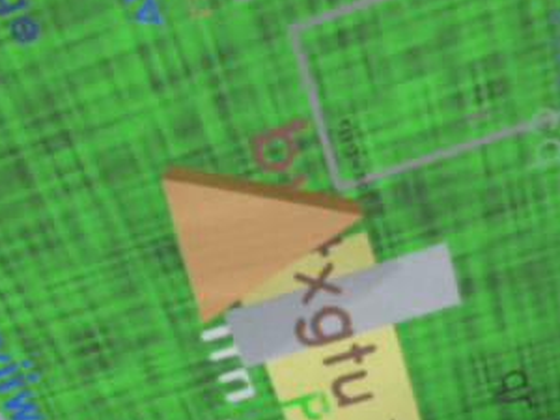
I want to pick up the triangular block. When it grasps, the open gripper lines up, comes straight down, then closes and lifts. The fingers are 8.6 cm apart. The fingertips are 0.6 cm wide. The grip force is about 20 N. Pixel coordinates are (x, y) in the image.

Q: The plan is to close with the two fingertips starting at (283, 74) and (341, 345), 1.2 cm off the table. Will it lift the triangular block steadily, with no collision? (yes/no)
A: yes
